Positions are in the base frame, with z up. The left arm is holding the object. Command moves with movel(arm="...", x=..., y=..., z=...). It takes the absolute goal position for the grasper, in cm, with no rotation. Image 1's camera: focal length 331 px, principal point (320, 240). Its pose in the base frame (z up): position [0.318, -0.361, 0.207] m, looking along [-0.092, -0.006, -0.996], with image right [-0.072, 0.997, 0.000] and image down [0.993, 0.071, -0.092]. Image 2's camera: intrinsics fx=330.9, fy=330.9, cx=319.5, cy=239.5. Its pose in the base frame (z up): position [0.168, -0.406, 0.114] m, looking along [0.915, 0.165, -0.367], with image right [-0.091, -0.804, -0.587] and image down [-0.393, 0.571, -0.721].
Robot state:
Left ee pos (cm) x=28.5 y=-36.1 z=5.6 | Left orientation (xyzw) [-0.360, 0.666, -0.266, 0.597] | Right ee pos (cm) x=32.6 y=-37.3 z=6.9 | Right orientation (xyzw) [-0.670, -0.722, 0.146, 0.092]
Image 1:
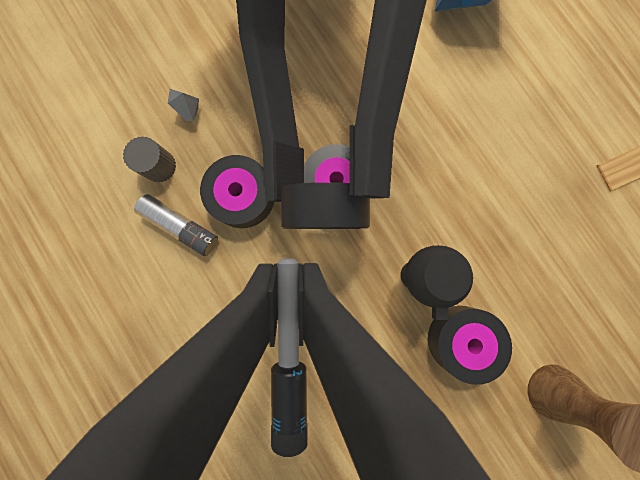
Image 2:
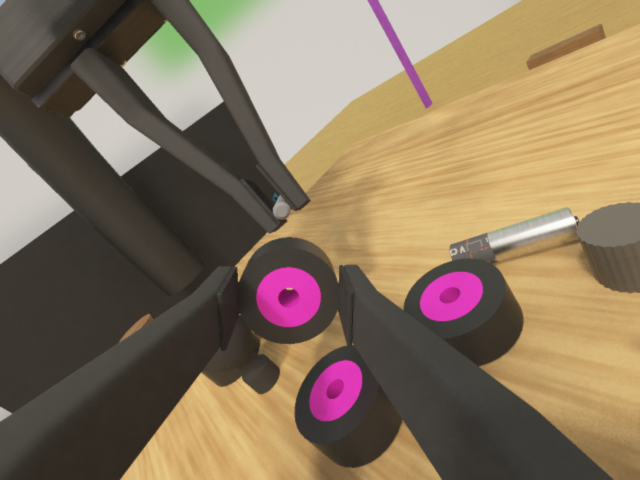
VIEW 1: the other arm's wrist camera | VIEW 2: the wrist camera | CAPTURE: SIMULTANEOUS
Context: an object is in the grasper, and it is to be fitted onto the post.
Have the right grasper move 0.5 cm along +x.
movel(arm="right", x=33.1, y=-37.3, z=6.9)
